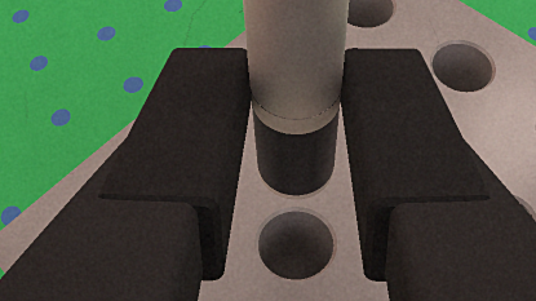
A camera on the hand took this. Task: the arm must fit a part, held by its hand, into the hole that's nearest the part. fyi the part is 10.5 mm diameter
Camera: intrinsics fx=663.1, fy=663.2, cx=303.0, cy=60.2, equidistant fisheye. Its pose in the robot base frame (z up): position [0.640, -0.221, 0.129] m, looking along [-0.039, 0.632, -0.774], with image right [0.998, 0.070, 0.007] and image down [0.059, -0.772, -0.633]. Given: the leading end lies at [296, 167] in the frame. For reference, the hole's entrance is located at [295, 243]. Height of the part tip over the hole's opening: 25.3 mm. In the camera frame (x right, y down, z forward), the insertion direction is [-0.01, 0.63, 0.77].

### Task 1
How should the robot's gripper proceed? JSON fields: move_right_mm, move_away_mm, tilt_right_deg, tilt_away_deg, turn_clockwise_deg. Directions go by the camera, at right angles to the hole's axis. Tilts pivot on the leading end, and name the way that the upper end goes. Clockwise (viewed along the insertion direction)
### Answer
{"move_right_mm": -0.1, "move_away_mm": -0.5, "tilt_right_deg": 0, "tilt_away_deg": 0, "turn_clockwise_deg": 0}

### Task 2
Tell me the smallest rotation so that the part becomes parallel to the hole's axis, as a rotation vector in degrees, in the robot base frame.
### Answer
[0, 0, 0]

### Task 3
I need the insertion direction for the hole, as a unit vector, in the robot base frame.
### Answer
[0.00, 0.00, -1.00]

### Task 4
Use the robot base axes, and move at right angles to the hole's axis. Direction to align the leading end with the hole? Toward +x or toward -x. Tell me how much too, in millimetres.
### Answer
0.1 mm -x

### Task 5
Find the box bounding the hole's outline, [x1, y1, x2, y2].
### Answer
[258, 209, 333, 278]

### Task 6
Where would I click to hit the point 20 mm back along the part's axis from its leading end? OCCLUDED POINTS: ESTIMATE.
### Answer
[295, 78]

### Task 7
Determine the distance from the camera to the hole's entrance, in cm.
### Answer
11.4 cm

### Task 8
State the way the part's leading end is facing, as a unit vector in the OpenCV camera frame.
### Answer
[-0.01, 0.63, 0.77]

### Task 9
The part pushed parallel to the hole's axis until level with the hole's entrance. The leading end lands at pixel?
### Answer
[296, 240]

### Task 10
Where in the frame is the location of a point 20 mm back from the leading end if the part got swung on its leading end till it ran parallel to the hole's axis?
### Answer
[295, 78]
